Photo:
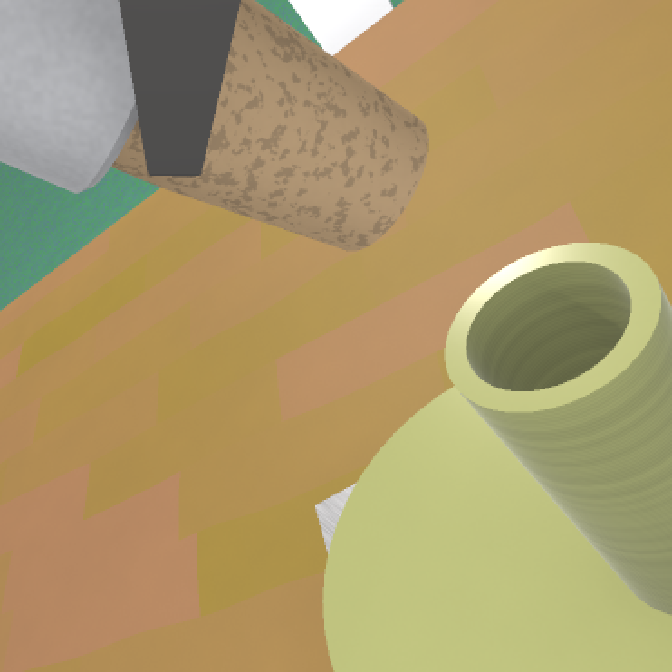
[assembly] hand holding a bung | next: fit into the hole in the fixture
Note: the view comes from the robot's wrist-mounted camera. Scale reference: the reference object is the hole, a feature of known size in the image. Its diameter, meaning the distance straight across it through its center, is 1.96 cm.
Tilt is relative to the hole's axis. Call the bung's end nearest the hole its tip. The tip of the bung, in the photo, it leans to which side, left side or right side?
right
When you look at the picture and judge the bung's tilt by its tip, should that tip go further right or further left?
The tip should go further left.
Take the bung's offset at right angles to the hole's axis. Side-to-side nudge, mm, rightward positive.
6 mm
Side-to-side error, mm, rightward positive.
-6 mm
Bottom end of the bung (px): [377, 185]
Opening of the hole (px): [542, 325]
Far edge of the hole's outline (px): [509, 282]
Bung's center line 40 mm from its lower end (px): [24, 6]
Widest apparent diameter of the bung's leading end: 150 px
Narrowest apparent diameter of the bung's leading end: 67 px
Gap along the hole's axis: 32 mm
